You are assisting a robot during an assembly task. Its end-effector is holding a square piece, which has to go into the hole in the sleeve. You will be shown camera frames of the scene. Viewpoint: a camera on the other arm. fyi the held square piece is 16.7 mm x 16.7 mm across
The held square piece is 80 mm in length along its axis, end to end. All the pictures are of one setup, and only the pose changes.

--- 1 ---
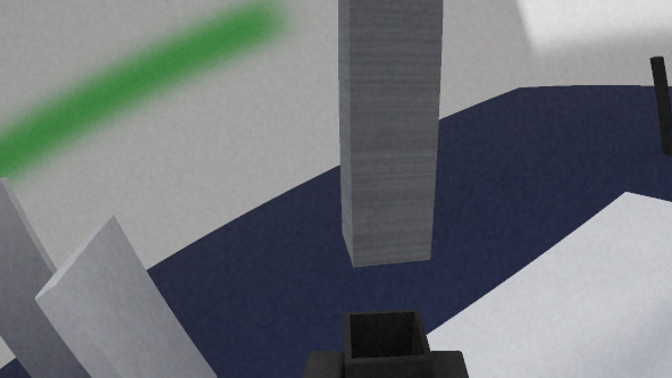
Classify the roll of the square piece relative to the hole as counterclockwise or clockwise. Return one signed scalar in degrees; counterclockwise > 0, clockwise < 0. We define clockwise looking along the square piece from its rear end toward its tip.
8
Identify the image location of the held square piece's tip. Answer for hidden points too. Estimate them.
[383, 245]
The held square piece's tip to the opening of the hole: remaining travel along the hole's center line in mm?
22 mm

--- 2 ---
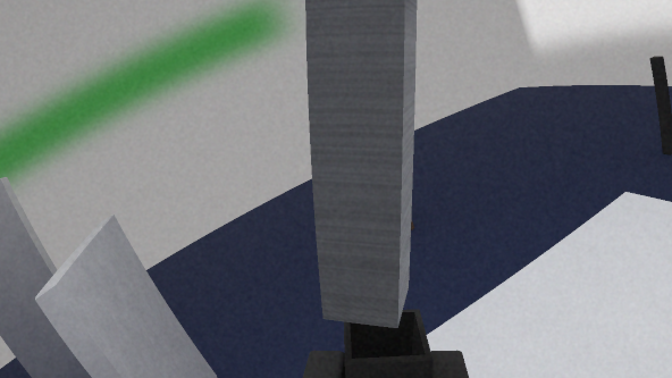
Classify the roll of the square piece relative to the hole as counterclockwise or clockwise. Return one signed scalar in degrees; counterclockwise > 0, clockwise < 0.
-16
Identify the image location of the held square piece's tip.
[368, 302]
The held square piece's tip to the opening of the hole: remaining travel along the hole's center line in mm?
9 mm

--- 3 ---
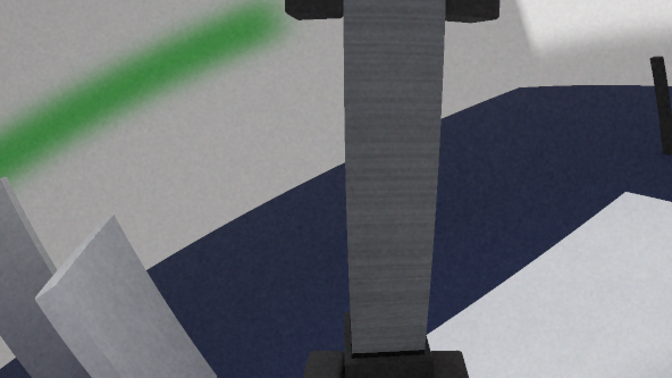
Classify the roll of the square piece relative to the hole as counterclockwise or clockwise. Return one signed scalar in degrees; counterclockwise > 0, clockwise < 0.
0
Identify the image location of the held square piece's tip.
[385, 329]
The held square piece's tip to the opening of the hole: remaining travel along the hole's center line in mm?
1 mm

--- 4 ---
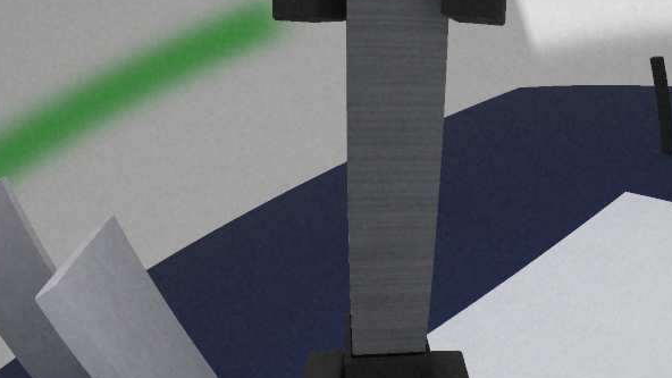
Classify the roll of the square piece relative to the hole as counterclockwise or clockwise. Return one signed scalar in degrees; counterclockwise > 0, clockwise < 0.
0
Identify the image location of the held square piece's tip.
[385, 330]
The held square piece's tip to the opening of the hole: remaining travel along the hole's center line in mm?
1 mm

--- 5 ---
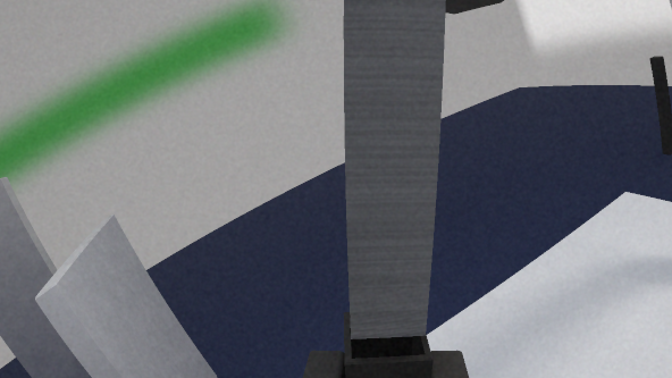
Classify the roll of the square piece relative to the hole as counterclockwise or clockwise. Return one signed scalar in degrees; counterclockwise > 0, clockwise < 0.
0
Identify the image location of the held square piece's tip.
[385, 315]
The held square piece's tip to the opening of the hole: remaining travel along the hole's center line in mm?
6 mm

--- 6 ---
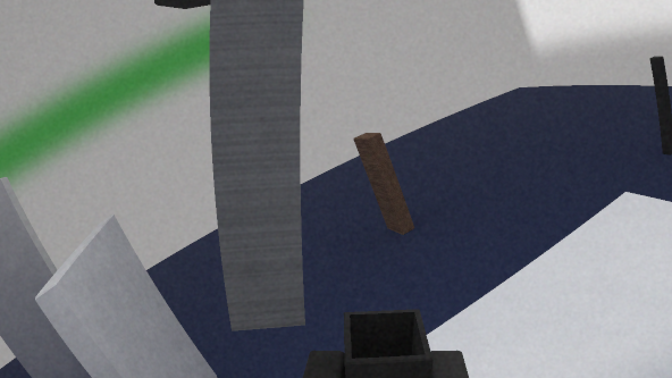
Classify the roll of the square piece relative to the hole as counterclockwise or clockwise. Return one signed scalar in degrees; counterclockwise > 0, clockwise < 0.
10
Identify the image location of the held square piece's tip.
[267, 308]
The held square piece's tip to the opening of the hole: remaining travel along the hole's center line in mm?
8 mm

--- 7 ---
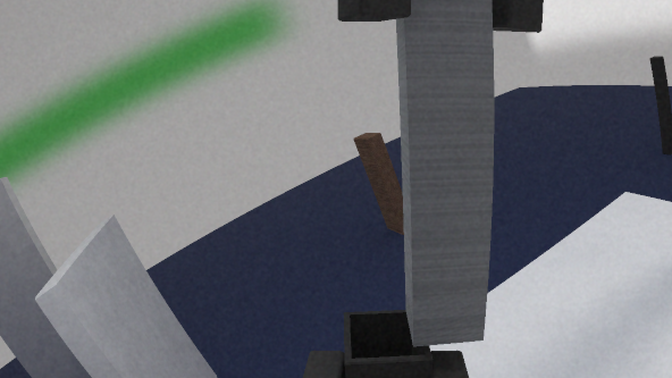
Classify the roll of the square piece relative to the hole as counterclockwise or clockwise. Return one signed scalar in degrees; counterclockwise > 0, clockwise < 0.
-2
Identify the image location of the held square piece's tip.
[442, 325]
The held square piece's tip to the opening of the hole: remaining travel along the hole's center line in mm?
1 mm

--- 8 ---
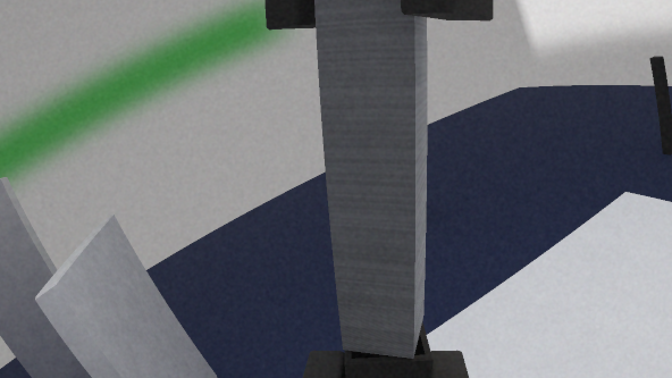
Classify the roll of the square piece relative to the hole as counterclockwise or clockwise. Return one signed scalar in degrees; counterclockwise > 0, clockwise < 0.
-17
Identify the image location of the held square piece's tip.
[385, 331]
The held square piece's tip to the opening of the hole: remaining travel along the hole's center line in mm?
1 mm
